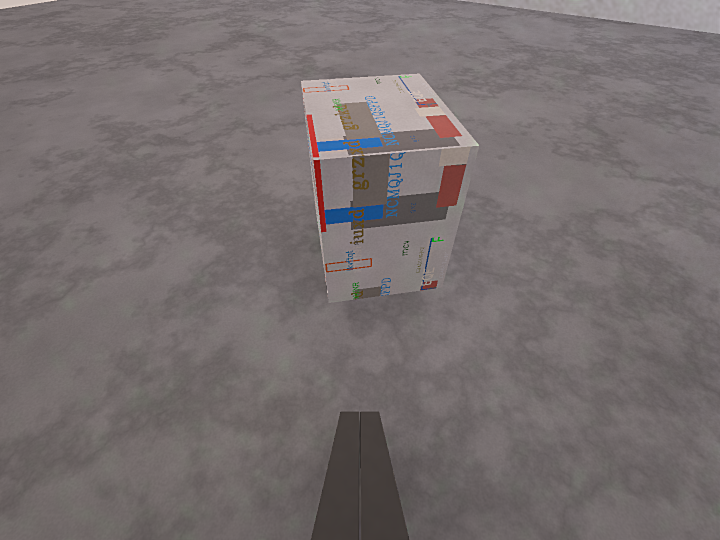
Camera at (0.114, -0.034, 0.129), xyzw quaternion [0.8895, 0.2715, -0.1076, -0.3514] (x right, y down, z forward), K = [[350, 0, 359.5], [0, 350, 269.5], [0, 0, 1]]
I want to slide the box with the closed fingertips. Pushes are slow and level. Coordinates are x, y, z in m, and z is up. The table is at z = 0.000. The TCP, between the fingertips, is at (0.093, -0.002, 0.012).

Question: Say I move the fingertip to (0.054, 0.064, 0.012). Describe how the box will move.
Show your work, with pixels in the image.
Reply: The push goes from (359, 431) to (371, 261).
In the image, it goes mostly up.
The center of mass is at (374, 188). Projected to the push's height, it's at (372, 228).
The push's line passes through the center of mass.
Pushing up, through the center of mass, slides it with almost no turn.
Answer: It slides along with almost no turn.
